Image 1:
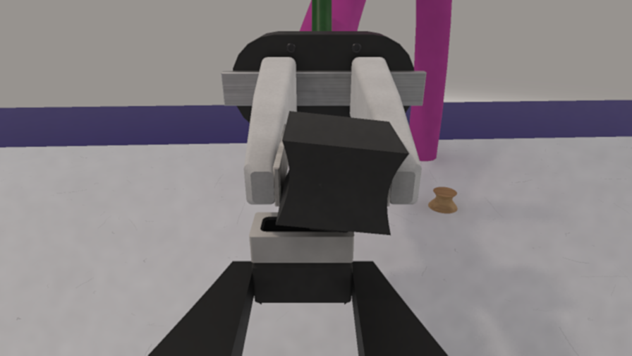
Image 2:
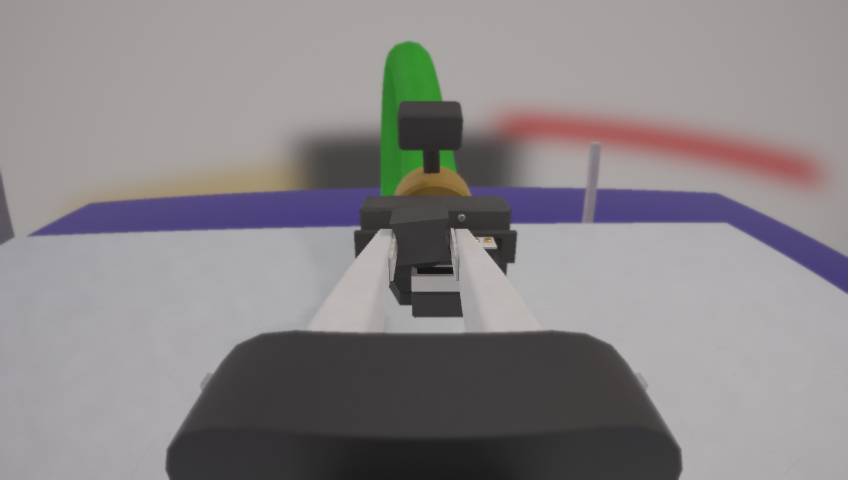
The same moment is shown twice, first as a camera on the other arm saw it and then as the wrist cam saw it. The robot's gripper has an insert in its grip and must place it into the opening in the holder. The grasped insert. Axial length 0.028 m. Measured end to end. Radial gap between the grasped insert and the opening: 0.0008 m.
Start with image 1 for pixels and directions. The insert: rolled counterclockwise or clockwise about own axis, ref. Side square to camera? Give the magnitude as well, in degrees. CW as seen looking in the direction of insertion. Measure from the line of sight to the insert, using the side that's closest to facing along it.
6° counterclockwise

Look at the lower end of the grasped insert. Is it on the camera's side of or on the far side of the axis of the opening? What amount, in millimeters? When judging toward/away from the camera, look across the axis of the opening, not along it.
4 mm to the camera's side

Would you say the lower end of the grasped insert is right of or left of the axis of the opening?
right

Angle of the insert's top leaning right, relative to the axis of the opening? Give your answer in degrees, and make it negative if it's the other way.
6

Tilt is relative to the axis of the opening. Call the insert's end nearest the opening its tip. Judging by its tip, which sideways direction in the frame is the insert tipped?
Left

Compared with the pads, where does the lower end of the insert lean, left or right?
left

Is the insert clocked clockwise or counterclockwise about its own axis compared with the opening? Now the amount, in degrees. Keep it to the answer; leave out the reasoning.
0°
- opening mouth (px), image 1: x=302, y=223
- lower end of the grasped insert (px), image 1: x=328, y=228
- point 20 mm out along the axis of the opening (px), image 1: x=301, y=156
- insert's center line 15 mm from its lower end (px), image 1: x=335, y=177
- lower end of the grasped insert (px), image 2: x=425, y=266
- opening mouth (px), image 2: x=440, y=270
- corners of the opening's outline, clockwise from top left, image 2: x=418, y=267, x=461, y=267, x=462, y=273, x=418, y=273
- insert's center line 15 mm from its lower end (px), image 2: x=422, y=238
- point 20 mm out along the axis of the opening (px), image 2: x=440, y=232
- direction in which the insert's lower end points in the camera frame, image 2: [0.11, 0.93, 0.35]
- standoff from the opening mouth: 1 mm
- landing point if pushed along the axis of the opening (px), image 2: x=425, y=267
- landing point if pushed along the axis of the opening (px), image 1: x=328, y=230

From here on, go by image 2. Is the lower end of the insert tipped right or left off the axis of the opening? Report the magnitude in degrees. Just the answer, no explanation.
6° right

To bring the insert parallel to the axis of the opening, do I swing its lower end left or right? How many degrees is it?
6° left
